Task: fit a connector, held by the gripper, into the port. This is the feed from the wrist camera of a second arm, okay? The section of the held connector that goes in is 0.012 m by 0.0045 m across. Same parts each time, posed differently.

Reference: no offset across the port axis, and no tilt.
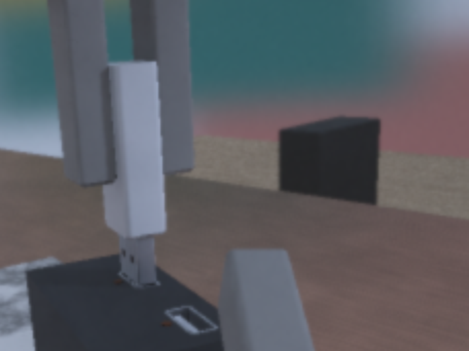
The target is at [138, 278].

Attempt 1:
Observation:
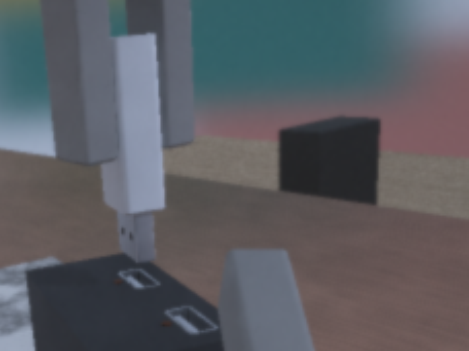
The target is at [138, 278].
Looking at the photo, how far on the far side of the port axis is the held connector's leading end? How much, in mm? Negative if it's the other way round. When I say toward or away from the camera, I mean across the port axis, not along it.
0
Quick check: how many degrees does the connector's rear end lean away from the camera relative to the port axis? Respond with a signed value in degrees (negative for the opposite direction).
0
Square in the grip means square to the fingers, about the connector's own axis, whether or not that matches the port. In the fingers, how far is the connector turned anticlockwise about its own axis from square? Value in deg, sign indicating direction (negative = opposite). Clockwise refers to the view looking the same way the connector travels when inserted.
-17
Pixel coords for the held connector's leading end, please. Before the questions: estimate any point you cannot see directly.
[137, 255]
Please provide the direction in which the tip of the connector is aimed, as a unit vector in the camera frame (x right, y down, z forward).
[0.08, 0.95, 0.32]

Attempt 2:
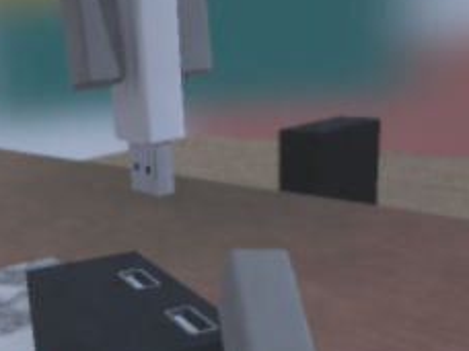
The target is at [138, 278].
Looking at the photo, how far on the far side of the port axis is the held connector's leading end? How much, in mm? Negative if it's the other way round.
0
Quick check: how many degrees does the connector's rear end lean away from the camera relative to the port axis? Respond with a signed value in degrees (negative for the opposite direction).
-1
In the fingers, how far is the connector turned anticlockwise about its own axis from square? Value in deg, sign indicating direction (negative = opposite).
8
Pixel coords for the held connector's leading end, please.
[152, 191]
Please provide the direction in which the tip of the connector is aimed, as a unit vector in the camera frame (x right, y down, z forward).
[0.09, 0.94, 0.32]

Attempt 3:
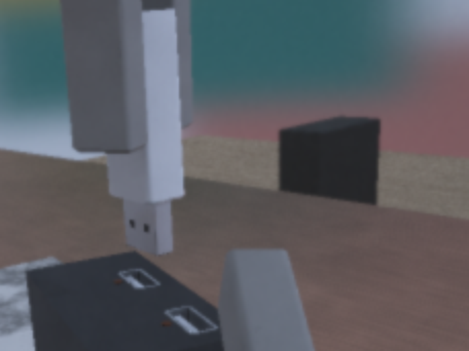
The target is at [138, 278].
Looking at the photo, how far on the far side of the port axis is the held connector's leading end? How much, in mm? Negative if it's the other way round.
-9
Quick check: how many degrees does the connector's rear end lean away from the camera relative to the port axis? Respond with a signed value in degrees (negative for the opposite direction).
0
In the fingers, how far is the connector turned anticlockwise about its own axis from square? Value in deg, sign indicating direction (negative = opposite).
-29
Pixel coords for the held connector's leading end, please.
[149, 248]
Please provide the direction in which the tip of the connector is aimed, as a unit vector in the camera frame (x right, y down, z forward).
[0.08, 0.95, 0.31]

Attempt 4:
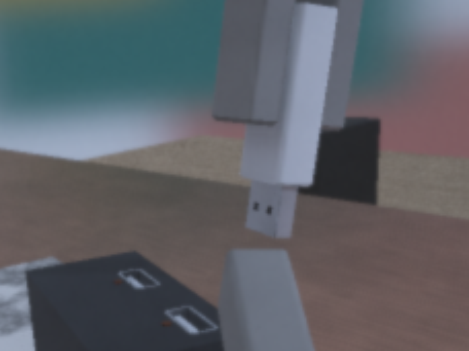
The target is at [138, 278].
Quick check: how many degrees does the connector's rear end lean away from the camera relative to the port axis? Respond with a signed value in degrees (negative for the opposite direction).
6
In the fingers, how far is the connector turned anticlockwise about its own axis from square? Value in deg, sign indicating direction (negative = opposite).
-8
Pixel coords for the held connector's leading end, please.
[267, 232]
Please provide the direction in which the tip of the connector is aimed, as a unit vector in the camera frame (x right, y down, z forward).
[-0.08, 0.97, 0.23]

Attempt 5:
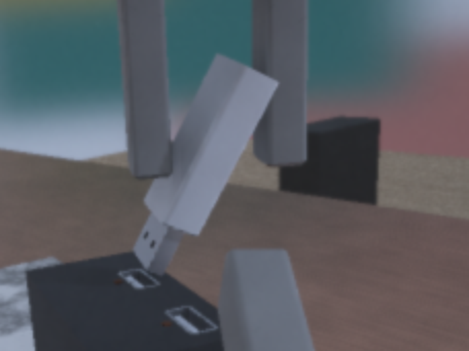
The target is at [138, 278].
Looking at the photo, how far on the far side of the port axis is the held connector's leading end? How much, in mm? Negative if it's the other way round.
0
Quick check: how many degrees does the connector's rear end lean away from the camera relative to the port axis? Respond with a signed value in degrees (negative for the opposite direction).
0
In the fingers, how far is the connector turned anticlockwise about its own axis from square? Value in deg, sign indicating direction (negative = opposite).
11
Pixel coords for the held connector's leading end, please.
[146, 263]
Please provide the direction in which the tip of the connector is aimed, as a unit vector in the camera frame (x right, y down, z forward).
[-0.42, 0.86, 0.30]
